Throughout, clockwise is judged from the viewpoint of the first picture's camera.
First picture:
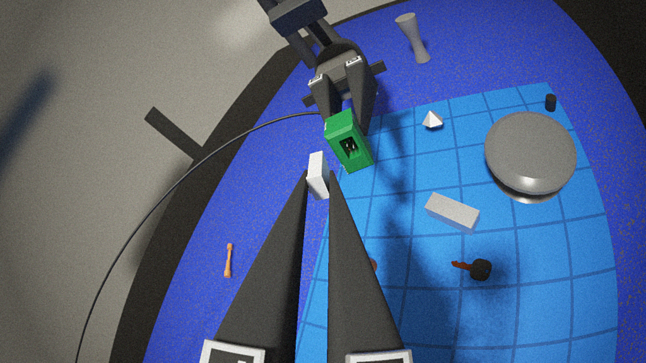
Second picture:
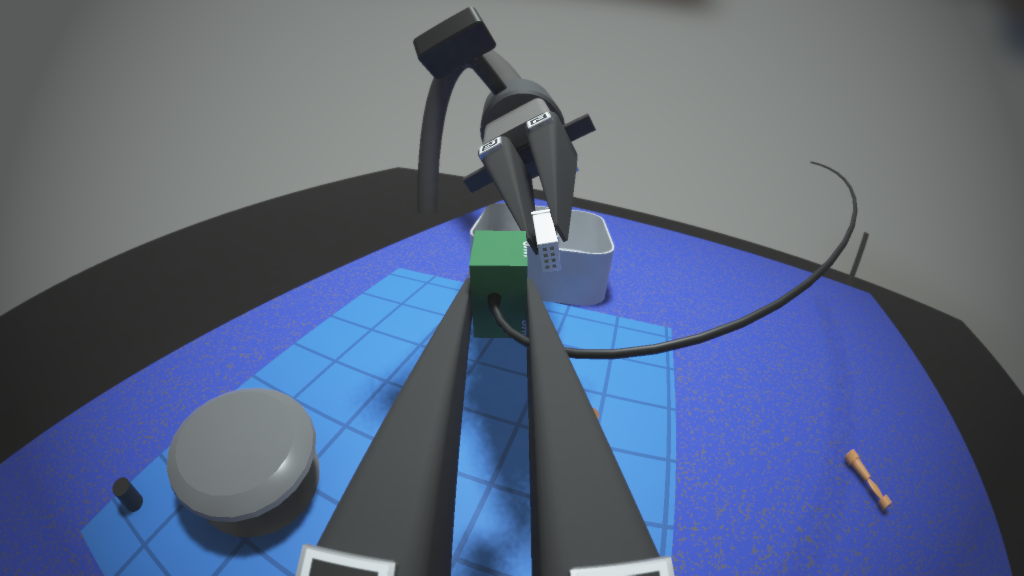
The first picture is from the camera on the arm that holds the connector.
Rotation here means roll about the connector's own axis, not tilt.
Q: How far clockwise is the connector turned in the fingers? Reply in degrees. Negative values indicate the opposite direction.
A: -19
